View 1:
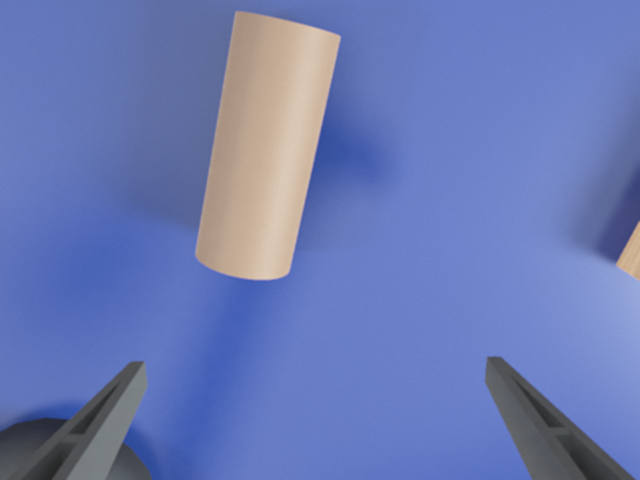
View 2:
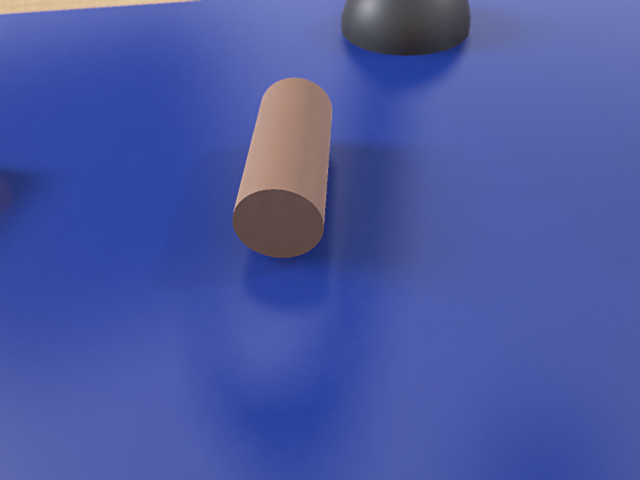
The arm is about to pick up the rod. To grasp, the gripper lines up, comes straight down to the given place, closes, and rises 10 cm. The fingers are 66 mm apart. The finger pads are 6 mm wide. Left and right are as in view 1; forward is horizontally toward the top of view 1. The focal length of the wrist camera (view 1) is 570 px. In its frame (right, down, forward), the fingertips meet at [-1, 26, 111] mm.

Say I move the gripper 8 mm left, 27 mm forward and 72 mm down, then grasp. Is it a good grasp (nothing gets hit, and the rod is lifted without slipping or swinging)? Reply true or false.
true
